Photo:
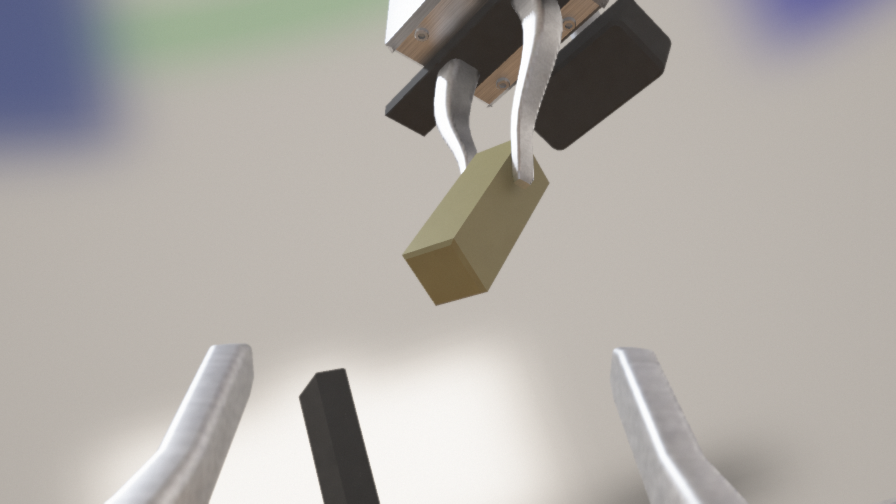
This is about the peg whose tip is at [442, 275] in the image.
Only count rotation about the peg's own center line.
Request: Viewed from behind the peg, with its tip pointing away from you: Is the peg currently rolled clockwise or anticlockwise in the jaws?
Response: anticlockwise
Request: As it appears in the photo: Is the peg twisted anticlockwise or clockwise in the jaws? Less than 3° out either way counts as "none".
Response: clockwise
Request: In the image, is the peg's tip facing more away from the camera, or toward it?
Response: toward
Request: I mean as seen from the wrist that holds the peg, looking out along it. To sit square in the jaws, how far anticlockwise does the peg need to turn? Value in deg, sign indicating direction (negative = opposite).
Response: -16
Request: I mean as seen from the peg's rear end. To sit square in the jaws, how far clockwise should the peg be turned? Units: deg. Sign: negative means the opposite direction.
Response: 16
